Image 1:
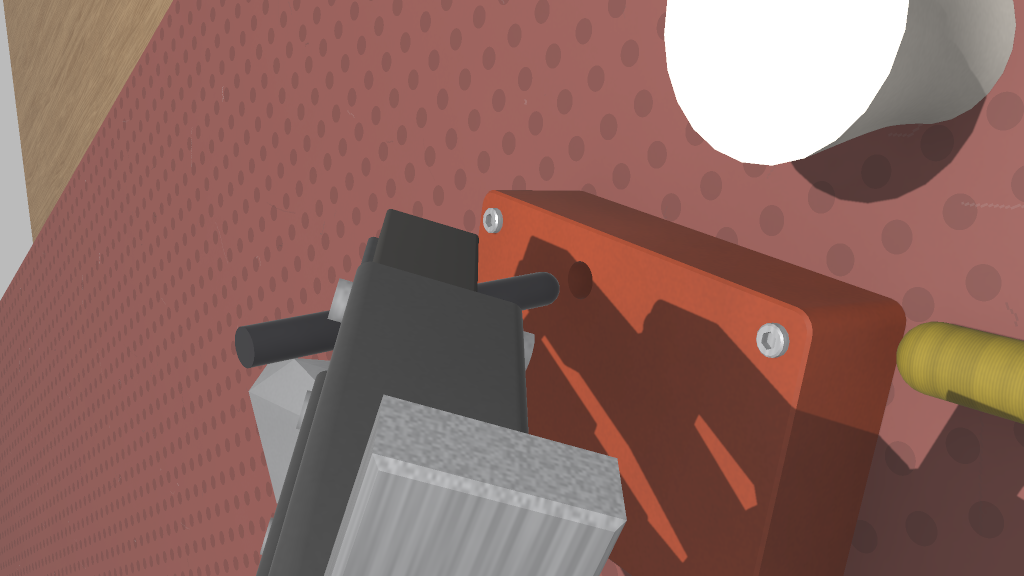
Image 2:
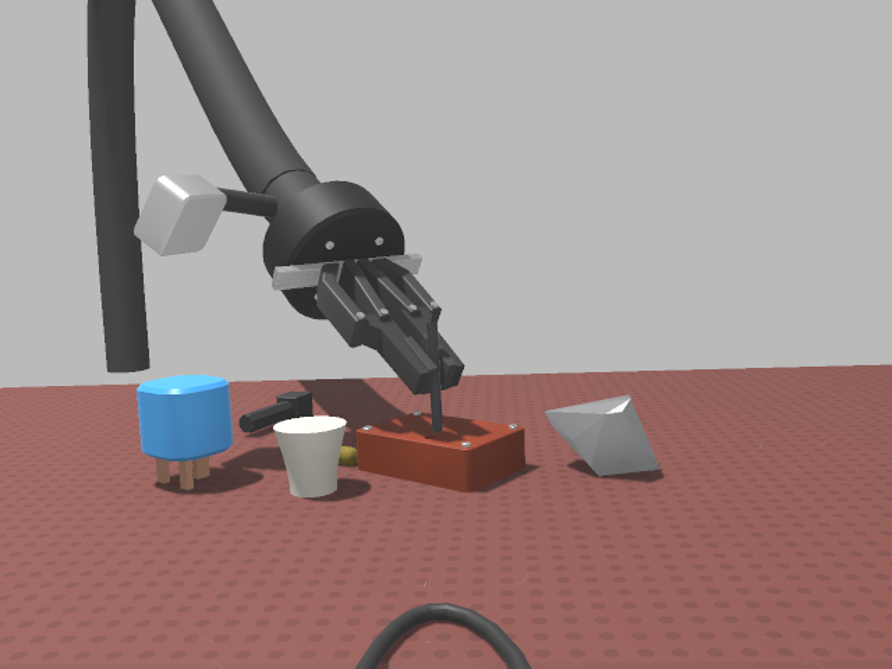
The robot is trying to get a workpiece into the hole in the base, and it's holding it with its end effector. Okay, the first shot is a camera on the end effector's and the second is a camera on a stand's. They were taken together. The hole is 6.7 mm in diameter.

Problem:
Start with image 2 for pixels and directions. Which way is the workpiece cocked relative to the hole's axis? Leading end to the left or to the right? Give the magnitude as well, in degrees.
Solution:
1 degree right
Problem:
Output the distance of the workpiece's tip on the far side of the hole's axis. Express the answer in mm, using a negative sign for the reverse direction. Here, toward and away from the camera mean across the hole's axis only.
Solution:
-0.6
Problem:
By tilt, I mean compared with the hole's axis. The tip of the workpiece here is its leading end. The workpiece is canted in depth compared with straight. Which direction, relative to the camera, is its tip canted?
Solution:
Toward the camera
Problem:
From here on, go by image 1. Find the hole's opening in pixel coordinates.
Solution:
[580, 280]
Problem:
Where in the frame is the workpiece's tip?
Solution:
[554, 286]
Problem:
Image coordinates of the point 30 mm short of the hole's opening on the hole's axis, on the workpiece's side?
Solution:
[434, 288]
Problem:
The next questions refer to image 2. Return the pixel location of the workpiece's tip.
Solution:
[437, 432]
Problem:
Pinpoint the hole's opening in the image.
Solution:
[430, 437]
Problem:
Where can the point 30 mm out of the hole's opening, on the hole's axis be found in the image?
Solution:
[428, 382]
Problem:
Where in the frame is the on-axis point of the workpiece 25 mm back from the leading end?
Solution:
[435, 386]
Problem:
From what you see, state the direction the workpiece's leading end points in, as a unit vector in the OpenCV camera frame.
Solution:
[0.06, 1.00, 0.00]
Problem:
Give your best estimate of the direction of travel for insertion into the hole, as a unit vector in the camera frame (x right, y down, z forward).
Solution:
[0.04, 0.99, 0.11]
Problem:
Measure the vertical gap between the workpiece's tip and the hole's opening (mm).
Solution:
2.6
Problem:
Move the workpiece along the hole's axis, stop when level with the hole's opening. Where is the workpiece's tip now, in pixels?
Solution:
[437, 437]
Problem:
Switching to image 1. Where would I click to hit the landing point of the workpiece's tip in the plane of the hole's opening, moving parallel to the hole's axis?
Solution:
[566, 285]
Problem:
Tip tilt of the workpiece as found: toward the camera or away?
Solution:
As found, the tip is tilted 3° away from the camera.
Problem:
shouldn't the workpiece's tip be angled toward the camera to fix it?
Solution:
yes
